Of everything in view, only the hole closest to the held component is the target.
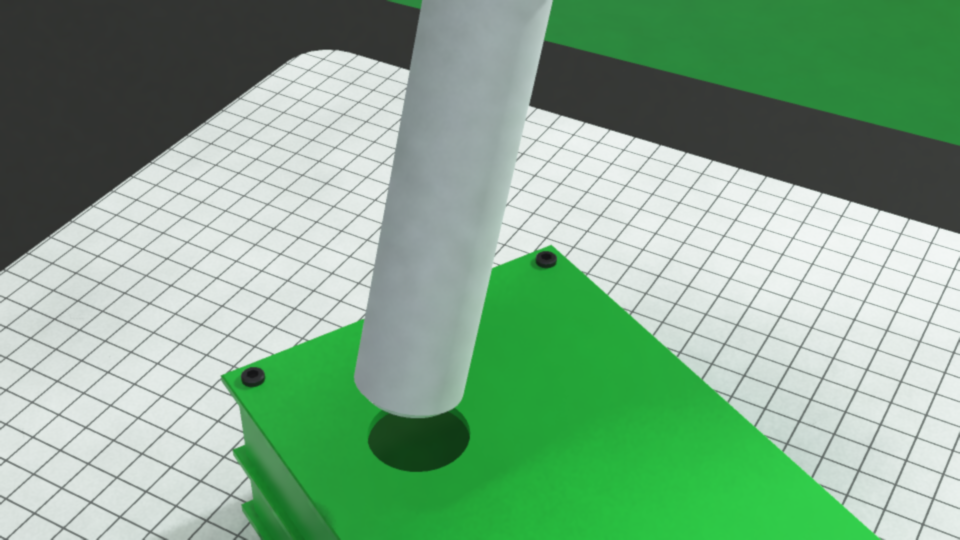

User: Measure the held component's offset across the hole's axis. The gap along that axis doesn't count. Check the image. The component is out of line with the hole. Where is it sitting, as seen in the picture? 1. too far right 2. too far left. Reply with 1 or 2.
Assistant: 2
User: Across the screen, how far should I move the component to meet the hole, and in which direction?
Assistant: 2.0 mm to the right
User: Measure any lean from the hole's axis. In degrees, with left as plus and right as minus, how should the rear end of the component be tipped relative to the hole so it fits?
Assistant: +12°
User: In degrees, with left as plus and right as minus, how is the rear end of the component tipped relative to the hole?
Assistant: -12°
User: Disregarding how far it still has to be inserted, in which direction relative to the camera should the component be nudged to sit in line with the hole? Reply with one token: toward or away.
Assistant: away
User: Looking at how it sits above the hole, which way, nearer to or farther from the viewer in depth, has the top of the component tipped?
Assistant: Away from the viewer
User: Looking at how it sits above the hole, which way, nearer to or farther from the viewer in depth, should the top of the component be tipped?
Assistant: Toward the viewer
